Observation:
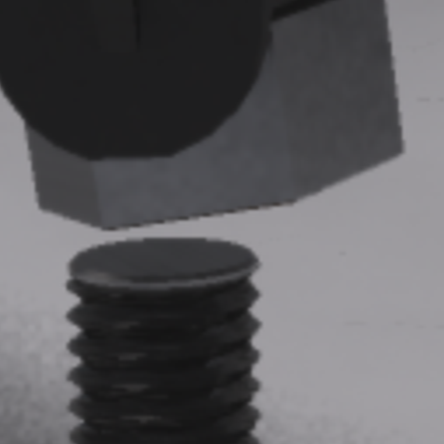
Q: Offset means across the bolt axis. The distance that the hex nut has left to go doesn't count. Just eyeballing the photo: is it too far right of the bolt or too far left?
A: It's too far right.

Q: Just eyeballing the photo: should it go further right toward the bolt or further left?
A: It should go further left.

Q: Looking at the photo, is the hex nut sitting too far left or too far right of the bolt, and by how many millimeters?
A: Too far right, 4.6 mm

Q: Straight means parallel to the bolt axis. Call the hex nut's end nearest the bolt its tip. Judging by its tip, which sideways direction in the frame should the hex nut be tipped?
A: Left

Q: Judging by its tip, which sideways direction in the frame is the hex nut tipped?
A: Right

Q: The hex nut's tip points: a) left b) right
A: b
